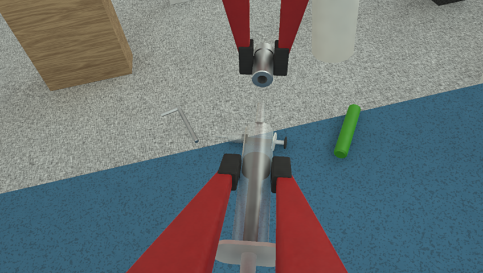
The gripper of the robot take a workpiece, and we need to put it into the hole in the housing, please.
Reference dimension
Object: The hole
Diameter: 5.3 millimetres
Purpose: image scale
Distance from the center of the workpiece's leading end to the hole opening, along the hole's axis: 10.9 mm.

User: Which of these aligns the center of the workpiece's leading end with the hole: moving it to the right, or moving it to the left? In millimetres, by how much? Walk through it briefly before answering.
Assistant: Tip at (261, 104), hole at (262, 79)
Gap along the axis ≈ 10.9 mm
Pushed straight in, it lands at (262, 90)
Its miss has a component of 0.9 px to the right
Scale that way ≈ 1.9 px/mm
Offset = 0.9 / 1.9 = 0.5 mm
Answer: 0.5 mm left

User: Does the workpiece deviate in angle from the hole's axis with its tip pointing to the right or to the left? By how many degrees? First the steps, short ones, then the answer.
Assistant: Tip at (261, 104)
50 mm back along its center line: (255, 181)
If it were straight, that would be at (255, 185)
The difference has a component of 0.9 px to the left
At about 2.38 px/mm, that's 0.9 / 2.38 = 0.4 mm
Its tail end leans asin(0.4 / 50) = 0° that way
Answer: 0 deg

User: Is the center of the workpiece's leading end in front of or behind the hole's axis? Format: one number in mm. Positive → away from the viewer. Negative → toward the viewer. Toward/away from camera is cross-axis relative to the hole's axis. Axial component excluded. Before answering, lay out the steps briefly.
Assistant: Tip at (261, 104), hole at (262, 79)
Gap along the axis ≈ 10.9 mm
Pushed straight in, it lands at (262, 90)
Its miss has a component of 10.4 px away from the viewer
Scale that way ≈ 1.46 px/mm
Offset = 10.4 / 1.46 = 7.1 mm
Answer: +7.1

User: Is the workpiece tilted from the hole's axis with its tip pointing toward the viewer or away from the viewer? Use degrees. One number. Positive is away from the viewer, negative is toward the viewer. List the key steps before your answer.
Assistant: If it were straight, the workpiece would be seen about 43° from end-on
It's seen about 40° from end-on
Its tail end leans 43 - 40 = 3° toward the viewer, so its tip points away from the viewer
Answer: +3

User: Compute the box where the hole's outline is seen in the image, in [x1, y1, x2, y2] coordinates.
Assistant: [257, 75, 267, 83]

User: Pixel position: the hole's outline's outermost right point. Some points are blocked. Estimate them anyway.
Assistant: (267, 79)

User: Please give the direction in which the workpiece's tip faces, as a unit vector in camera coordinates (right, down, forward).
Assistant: [0.08, -0.70, 0.71]

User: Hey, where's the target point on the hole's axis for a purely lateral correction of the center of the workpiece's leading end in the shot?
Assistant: (261, 93)

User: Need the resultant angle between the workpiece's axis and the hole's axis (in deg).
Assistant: 3
